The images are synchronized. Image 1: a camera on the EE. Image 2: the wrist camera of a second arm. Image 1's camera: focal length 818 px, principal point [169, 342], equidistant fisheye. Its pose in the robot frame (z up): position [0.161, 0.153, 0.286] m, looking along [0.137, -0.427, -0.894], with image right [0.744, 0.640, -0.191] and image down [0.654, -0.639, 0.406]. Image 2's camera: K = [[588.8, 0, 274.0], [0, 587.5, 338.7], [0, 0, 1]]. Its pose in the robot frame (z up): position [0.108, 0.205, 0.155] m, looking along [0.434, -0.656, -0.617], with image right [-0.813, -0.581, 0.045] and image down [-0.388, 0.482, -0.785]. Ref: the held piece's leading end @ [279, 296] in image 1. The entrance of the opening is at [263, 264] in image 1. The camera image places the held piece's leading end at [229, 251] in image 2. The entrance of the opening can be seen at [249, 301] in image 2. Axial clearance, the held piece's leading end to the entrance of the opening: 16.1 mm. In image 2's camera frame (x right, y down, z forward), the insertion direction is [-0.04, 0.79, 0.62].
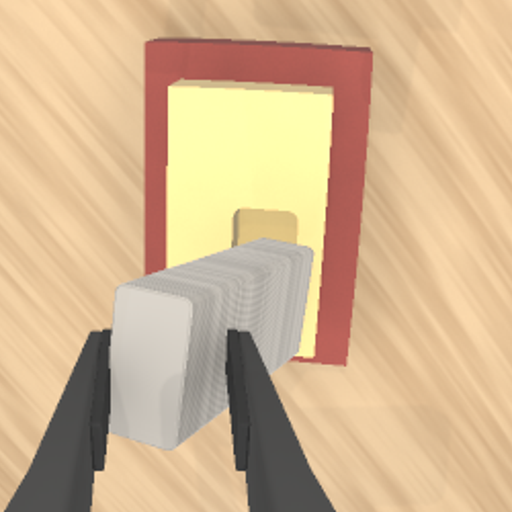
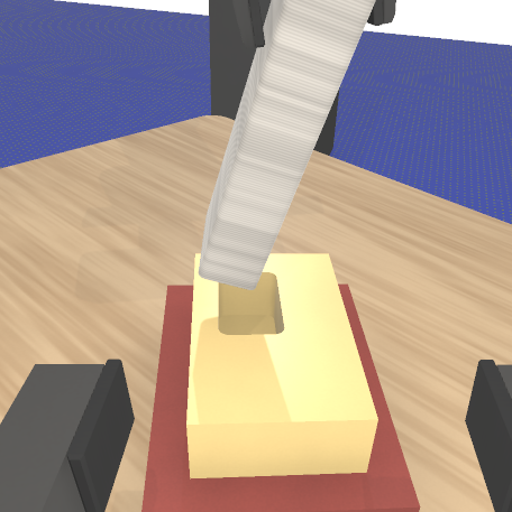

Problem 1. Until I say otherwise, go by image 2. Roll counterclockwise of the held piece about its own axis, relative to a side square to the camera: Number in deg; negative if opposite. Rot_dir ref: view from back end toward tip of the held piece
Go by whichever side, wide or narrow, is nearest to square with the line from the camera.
9
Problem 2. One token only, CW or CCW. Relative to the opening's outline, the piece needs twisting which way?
CCW
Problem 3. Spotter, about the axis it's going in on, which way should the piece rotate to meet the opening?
Counterclockwise
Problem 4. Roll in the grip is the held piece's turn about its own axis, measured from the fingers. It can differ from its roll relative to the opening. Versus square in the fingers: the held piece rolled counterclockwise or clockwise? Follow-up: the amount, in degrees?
clockwise, 7 degrees
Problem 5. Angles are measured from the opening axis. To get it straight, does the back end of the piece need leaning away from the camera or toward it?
Away from the camera
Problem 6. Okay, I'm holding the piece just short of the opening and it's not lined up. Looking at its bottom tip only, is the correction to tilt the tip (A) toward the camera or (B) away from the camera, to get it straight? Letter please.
A
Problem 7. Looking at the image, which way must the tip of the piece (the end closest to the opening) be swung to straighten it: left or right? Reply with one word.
right
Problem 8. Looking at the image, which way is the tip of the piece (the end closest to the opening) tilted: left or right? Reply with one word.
left
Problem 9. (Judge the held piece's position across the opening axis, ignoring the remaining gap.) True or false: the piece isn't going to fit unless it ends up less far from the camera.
True
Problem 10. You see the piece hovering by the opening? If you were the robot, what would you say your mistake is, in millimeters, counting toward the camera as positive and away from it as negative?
-4 mm
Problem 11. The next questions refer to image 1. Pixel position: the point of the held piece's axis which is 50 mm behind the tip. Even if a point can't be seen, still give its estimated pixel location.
[210, 333]
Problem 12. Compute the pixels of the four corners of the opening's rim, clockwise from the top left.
[233, 207], [298, 211], [291, 319], [229, 314]
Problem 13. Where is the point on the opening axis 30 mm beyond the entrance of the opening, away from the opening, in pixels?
[253, 299]
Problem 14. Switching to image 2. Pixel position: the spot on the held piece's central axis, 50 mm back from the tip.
[283, 99]
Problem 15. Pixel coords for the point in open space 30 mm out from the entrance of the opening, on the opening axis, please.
[251, 215]
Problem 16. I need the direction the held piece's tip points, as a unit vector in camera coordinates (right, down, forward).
[-0.32, 0.66, 0.68]
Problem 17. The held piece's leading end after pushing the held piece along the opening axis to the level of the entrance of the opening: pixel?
[229, 294]
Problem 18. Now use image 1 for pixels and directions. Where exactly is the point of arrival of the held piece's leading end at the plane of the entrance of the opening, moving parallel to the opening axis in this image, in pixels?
[282, 277]
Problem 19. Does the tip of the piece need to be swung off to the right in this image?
No.
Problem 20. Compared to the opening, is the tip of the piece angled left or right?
Right.
